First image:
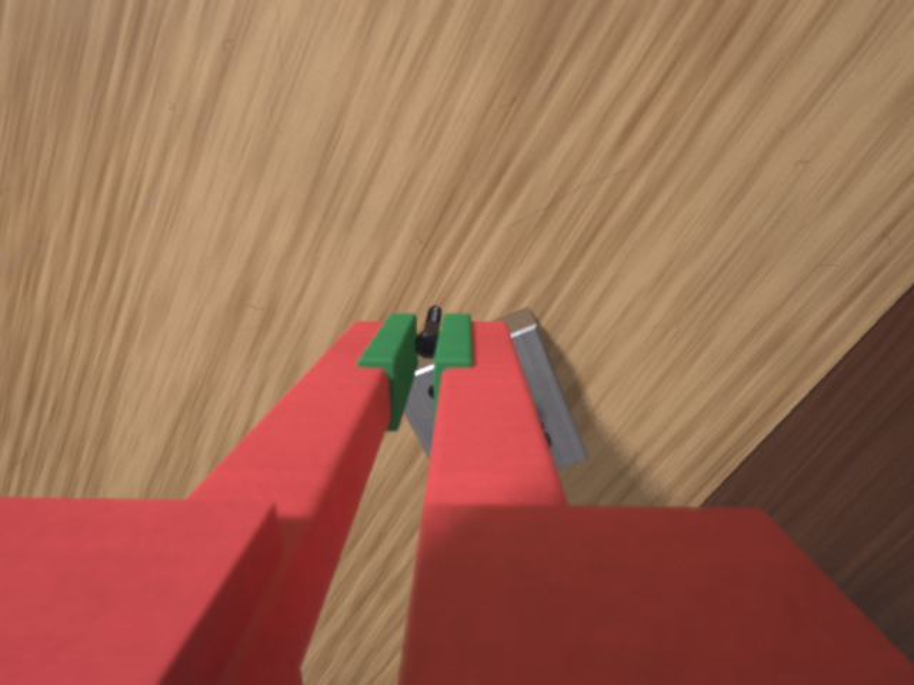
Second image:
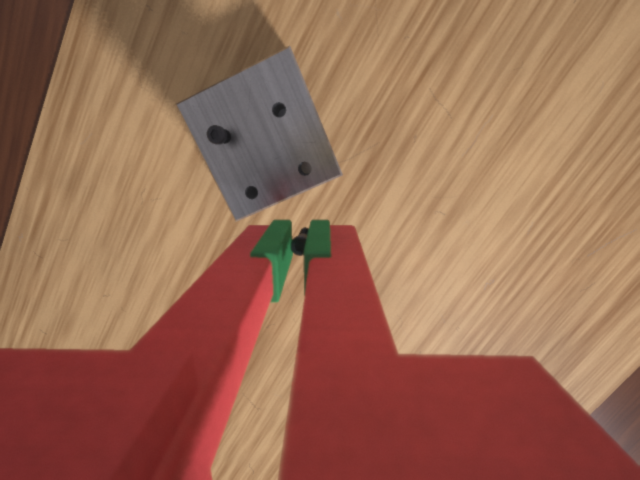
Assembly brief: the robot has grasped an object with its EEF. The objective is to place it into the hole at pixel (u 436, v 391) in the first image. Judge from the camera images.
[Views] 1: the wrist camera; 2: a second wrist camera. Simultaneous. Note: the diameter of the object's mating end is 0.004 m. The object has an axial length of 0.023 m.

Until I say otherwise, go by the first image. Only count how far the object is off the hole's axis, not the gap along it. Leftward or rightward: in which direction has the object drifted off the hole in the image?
Leftward
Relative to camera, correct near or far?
Far
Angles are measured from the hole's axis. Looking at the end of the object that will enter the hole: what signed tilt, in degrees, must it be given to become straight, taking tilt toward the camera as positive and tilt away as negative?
-3°
